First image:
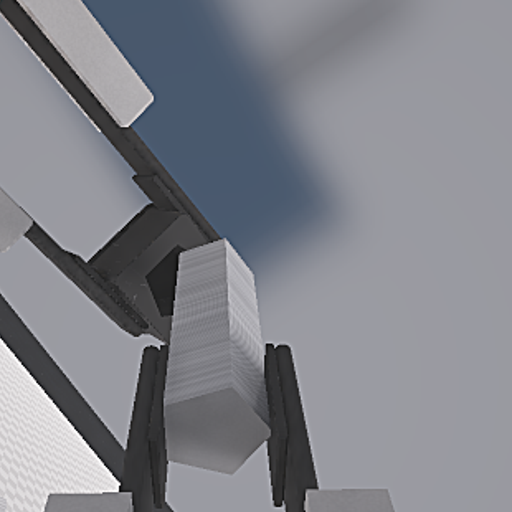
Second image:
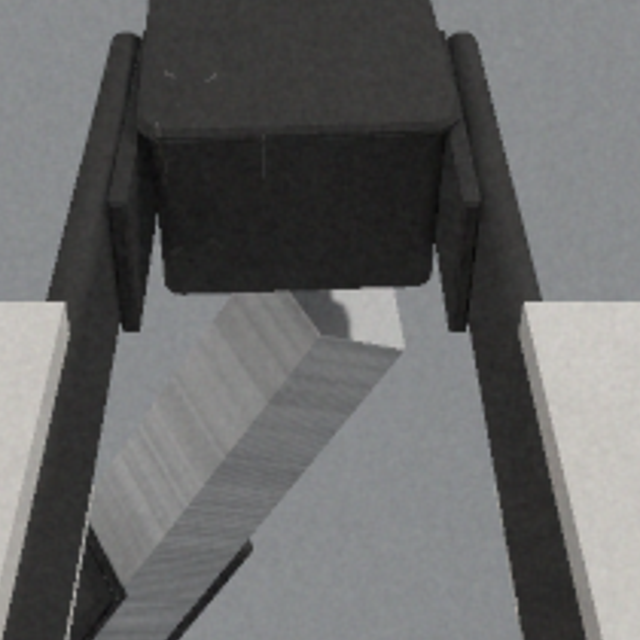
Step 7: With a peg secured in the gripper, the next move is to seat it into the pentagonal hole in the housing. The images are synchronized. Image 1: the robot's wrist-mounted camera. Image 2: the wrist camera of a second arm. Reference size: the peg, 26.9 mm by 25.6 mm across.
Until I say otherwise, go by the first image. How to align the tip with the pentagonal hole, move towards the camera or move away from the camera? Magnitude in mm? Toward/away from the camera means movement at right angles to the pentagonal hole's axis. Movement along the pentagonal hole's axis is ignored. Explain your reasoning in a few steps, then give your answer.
The first image: tip at [213, 274], pentagonal hole at [179, 283]
The second image: tip at [338, 287], pentagonal hole at [292, 199]
Let g be the gap along the axis, d the offset away from the first image's camera, and s the offset downward in the first image
s ≈ -7.1 mm
In the first image it looks 9.9 mm out along the axis: 0.47 g + 0.88 d + 0.03 s = 9.9
In the second image it looks 14.0 mm out along the axis: 0.75 g - 0.6 d - 0.29 s = 14.0
Solving: g = 17.6 mm, d = 2.1 mm
Final answer: 2.1 mm towards
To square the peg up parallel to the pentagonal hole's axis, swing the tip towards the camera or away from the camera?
Towards
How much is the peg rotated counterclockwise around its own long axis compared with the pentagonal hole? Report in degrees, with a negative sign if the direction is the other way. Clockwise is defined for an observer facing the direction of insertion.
-16
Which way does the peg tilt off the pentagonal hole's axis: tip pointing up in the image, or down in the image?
Up
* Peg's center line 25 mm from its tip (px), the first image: [213, 307]
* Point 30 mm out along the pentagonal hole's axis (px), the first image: [218, 299]
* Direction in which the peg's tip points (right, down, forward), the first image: [-0.02, -0.57, 0.82]
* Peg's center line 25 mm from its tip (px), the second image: [259, 390]
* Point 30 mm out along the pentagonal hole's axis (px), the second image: [292, 334]
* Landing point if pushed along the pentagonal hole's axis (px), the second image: [341, 204]
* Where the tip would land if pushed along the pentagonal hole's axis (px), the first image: [190, 267]
